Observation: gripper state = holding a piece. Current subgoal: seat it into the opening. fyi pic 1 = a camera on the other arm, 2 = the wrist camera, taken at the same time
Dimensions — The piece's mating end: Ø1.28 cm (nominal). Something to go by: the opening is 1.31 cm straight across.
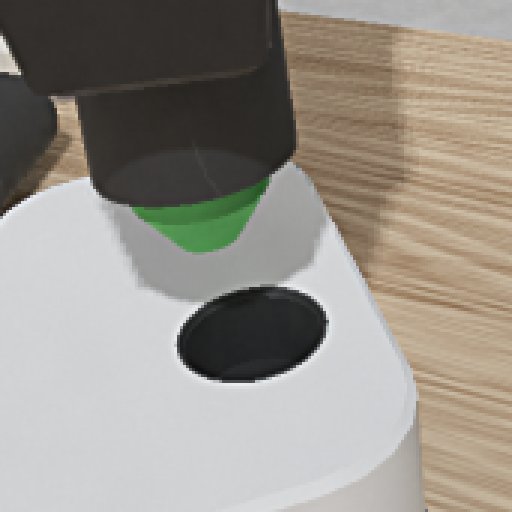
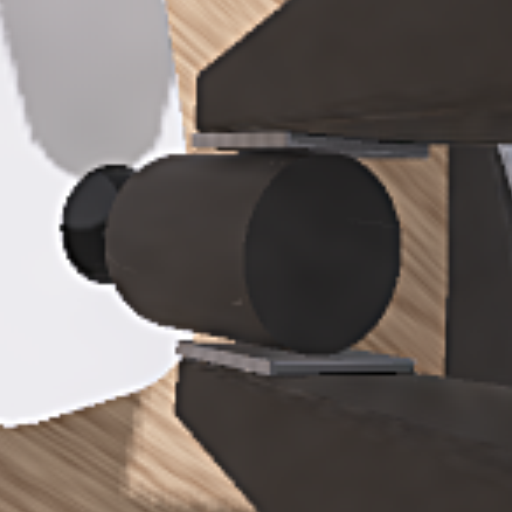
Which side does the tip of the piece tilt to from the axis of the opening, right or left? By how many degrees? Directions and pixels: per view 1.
Right, 2°
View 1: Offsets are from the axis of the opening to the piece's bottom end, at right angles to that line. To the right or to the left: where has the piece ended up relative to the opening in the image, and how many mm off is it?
To the left, 3 mm
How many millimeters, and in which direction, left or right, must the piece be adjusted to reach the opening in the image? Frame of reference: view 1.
3 mm, right
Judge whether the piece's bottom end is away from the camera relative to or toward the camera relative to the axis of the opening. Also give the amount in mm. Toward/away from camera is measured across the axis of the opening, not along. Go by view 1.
0 mm
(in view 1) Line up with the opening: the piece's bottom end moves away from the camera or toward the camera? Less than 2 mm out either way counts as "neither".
neither
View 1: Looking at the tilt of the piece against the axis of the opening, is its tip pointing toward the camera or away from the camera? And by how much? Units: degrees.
Toward, 3°
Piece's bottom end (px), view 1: (209, 236)
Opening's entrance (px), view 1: (252, 332)
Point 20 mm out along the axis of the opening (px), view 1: (231, 144)
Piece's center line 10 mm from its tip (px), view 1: (192, 136)
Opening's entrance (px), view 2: (112, 224)
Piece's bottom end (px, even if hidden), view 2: (142, 237)
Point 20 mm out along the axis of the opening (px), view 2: (210, 241)
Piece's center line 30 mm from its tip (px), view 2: (303, 252)
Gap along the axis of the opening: 11 mm
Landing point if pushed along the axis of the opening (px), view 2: (91, 227)
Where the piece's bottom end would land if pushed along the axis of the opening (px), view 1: (221, 338)
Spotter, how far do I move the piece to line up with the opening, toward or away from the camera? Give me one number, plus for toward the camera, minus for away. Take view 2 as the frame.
-3 mm
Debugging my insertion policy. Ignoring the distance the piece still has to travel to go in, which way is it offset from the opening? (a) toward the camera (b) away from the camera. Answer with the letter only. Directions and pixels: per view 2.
a
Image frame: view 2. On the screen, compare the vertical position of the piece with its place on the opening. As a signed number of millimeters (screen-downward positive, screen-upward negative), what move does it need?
-1 mm
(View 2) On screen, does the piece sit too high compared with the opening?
No
